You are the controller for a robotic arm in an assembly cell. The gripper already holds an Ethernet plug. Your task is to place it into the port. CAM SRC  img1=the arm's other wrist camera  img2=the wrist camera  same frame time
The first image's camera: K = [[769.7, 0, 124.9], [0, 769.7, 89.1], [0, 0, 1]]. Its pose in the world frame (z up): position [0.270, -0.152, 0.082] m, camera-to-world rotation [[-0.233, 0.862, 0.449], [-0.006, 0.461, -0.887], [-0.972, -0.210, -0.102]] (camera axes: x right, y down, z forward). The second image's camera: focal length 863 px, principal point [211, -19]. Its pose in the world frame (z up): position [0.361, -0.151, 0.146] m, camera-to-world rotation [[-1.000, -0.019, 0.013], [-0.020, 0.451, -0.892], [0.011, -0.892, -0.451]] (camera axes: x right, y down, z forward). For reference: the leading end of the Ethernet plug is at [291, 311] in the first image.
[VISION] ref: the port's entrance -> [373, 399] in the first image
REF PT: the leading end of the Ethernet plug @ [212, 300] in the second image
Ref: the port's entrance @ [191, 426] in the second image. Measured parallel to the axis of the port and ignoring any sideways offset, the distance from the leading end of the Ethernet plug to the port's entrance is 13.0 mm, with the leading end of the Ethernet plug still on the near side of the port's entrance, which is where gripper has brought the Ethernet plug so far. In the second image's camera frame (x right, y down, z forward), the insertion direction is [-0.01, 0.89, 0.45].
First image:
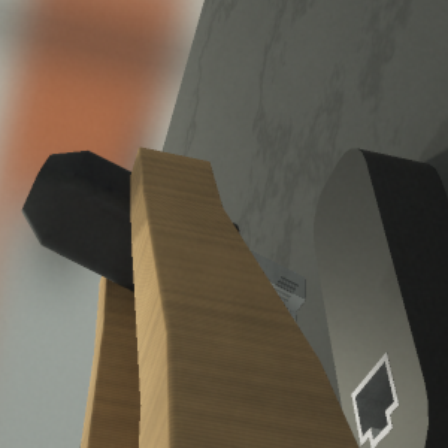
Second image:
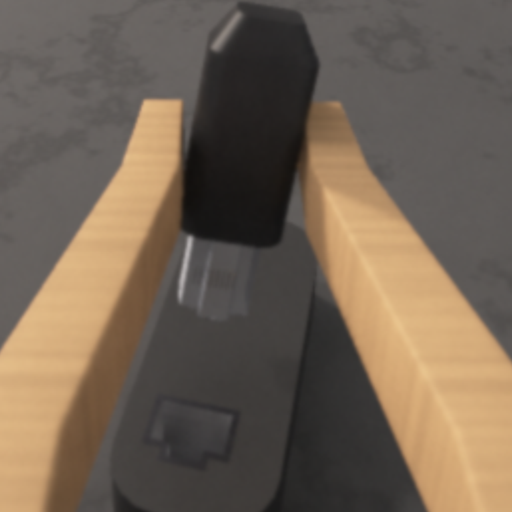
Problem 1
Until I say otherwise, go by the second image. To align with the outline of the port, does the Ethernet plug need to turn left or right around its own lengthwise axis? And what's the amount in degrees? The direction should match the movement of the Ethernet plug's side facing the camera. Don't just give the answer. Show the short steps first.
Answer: Across its leading end, its midline runs from [179, 295] to [245, 305]
Matched to the port, that would run from [180, 291] to [245, 309]
So it's rolled about 13° right
So: 13 degrees left

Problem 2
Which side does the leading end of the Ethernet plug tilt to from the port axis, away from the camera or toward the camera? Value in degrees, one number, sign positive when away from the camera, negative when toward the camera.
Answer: -13

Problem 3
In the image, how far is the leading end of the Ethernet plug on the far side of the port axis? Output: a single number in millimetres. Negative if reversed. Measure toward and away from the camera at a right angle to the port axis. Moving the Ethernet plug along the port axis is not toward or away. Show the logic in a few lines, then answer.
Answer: The second image: leading end at [212, 300], port at [191, 426]
The first image: leading end at [291, 311], port at [373, 399]
Let g be the gap along the axis, d the offset away from the second image's camera, and s the offset to the right in the second image
s ≈ 3.3 mm
In the second image it looks 19.4 mm out along the axis: 0.59 g + 0.81 d - 0.01 s = 19.4
In the first image it looks 15.3 mm out along the axis: 0.9 g + 0.32 d - 0.31 s = 15.3
Solving: g = 13.0 mm, d = 14.5 mm
So: +14.5

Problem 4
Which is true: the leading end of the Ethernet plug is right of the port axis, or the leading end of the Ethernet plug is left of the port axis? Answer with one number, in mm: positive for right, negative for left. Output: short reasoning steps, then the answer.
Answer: Leading end at [212, 300], port at [191, 426]
Gap along the axis ≈ 13.0 mm
Pushed straight in, it lands at [211, 352]
Its miss has a component of 19.0 px right
Scale that way ≈ 5.81 px/mm
Offset = 19.0 / 5.81 = 3.3 mm
So: +3.3

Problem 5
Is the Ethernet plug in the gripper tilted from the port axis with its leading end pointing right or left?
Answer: left

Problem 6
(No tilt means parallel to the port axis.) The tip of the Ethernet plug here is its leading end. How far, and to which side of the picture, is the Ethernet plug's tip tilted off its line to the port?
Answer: 9° to the left

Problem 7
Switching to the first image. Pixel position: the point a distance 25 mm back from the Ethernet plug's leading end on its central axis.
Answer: [169, 249]

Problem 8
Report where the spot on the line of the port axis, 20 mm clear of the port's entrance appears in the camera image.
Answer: [262, 379]

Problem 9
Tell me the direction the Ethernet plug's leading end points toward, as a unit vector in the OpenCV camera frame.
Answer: [0.90, 0.44, -0.03]

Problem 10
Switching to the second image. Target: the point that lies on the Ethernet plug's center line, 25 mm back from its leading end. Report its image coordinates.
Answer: [238, 169]

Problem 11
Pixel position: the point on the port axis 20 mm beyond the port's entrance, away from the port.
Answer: [192, 341]

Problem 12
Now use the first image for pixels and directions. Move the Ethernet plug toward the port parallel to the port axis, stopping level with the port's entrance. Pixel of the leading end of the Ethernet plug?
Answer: [357, 323]
